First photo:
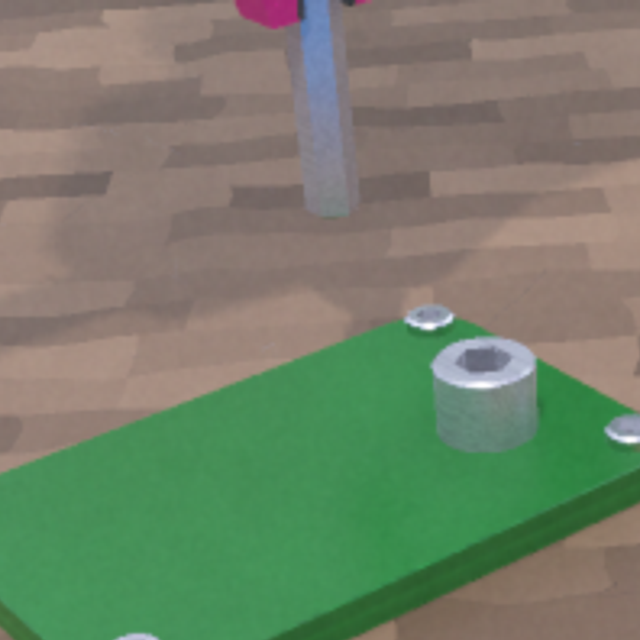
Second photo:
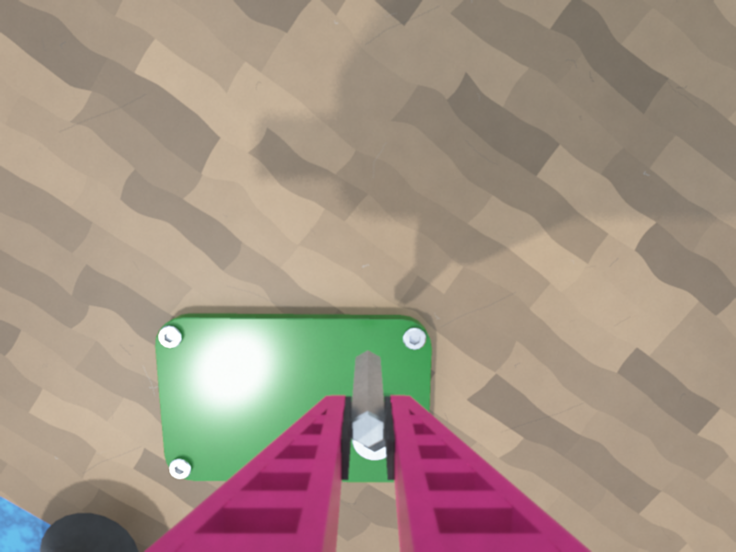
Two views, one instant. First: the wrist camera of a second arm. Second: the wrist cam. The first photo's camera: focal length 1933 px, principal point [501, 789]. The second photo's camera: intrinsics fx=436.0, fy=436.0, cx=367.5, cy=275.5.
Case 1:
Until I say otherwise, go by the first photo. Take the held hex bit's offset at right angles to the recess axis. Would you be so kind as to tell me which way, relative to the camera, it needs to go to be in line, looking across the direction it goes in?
Toward the camera
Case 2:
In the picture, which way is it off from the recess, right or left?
left
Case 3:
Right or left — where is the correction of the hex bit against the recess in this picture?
Right
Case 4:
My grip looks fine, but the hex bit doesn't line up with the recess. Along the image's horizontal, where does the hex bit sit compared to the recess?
To the left of it.
